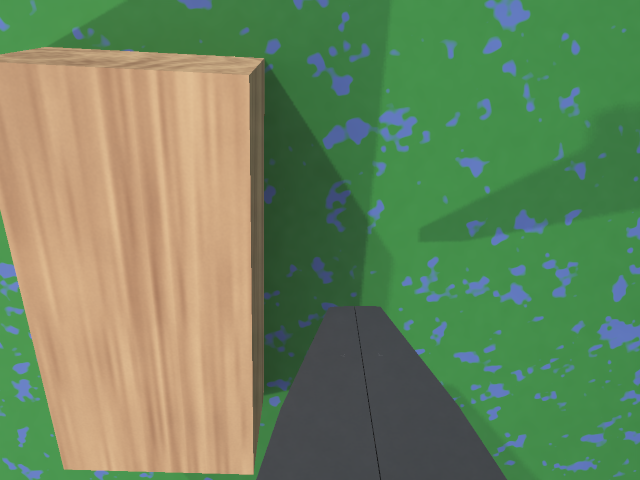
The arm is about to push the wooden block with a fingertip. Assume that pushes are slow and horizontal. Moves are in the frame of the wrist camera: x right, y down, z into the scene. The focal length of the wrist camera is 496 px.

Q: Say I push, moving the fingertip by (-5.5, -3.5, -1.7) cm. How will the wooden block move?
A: It slides, and turns counterclockwise by about 30° (seen from above).

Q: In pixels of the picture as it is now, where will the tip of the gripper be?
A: (146, 186)

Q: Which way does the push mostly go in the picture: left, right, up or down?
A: left
